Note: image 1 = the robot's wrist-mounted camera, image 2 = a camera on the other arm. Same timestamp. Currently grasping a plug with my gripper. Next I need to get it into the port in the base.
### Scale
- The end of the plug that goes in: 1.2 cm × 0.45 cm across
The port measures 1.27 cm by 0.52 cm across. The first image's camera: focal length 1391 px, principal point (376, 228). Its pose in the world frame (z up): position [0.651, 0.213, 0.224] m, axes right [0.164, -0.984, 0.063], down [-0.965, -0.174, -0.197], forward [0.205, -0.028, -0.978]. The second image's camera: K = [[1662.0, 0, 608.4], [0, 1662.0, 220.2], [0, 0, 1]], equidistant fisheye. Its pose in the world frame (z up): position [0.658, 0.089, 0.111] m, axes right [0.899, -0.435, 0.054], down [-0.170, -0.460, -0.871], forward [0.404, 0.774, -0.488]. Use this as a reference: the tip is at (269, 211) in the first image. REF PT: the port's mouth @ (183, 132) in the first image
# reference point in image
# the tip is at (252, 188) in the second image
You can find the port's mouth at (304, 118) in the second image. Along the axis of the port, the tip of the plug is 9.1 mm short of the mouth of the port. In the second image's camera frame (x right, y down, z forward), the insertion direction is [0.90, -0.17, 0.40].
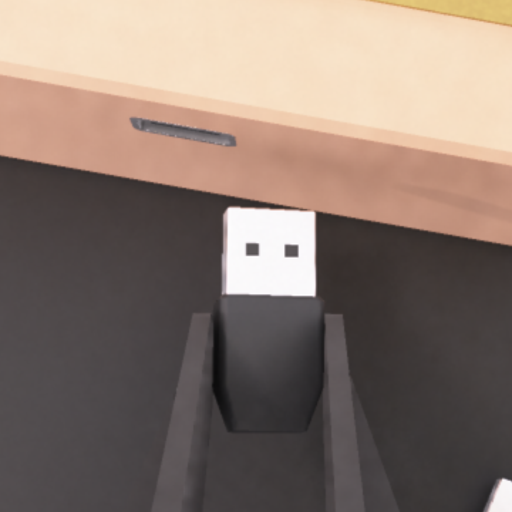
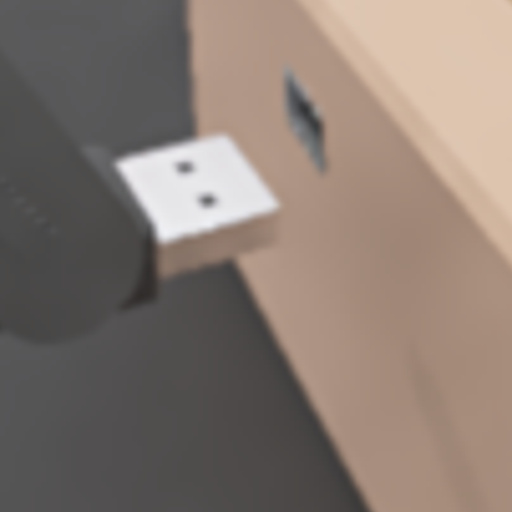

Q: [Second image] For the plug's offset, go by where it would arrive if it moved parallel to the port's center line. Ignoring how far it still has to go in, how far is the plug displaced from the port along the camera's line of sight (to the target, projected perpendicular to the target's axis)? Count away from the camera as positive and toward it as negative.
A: -12 mm
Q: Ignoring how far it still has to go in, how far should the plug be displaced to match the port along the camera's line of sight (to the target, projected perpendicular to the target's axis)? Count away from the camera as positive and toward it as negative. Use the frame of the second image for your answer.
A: +12 mm
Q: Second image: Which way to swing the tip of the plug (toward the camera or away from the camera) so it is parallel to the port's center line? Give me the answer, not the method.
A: Toward
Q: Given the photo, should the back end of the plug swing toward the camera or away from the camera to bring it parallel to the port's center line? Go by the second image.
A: Away
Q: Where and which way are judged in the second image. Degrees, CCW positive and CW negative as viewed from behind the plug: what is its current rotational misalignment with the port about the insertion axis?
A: -11°
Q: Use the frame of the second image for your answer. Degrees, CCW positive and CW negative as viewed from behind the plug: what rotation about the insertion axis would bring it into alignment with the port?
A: 11°
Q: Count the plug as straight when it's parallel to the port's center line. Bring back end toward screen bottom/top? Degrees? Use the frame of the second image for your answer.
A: Toward screen top, 5°
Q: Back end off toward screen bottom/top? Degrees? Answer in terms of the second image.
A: Toward screen bottom, 5°
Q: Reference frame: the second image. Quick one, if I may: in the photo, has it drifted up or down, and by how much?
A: Down, 6 mm
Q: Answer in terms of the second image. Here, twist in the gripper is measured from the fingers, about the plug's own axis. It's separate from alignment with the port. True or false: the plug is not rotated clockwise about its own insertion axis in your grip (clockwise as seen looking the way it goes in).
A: False
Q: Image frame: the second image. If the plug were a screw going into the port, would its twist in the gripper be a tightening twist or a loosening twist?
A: It would be a tightening twist of 11 degrees.
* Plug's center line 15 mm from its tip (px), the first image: (268, 321)
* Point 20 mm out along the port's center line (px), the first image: (155, 273)
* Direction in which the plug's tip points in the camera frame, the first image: [0.00, -0.98, 0.19]
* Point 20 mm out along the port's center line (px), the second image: (110, 150)
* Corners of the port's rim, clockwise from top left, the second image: (286, 71), (321, 121), (323, 168), (287, 116)
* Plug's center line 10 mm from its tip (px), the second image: (152, 215)
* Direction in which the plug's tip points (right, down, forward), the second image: [0.81, -0.25, 0.53]
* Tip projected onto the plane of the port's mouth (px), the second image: (345, 172)
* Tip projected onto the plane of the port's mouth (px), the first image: (281, 148)
